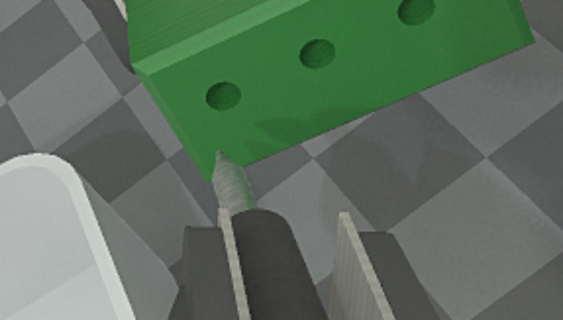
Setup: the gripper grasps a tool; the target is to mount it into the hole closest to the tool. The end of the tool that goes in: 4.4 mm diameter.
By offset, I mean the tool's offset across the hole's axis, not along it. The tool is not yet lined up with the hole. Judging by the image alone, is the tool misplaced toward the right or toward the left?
Toward the left

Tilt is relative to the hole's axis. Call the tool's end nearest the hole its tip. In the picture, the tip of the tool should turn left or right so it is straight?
right

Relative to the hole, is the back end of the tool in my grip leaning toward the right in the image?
Yes

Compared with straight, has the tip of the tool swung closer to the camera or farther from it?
farther
